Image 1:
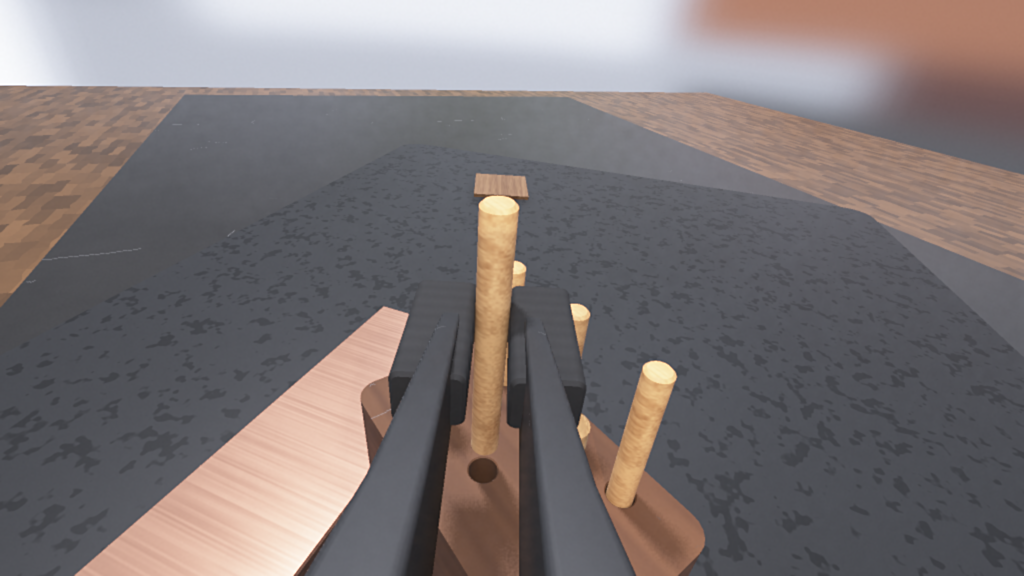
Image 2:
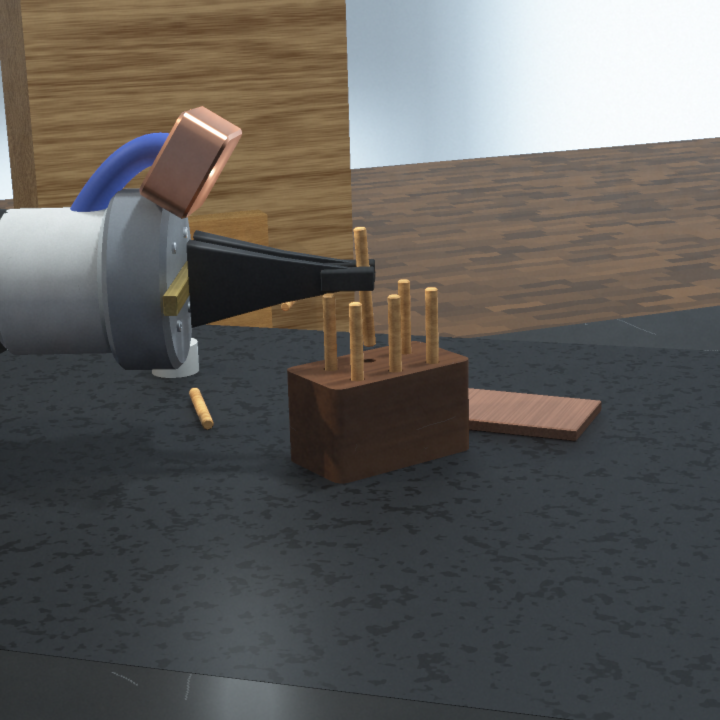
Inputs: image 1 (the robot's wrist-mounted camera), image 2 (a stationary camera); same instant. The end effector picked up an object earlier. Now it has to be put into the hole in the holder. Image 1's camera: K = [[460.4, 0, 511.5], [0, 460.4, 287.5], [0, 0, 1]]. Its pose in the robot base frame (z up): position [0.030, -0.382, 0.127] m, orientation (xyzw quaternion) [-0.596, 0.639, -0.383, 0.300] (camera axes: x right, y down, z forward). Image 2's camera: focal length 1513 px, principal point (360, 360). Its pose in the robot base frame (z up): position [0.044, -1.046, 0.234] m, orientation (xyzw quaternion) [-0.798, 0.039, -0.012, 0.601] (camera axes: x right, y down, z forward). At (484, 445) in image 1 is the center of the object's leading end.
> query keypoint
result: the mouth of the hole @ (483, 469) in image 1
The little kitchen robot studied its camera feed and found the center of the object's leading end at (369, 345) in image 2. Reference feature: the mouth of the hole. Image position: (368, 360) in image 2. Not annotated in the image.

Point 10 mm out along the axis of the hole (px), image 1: (485, 437)
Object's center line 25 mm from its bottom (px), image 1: (489, 356)
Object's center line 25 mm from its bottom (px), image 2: (365, 291)
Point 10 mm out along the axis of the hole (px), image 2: (368, 339)
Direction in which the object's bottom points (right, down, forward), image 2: [0.08, 0.96, 0.27]
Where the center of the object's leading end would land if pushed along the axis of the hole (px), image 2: (370, 360)
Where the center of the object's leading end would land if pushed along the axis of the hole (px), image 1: (483, 467)
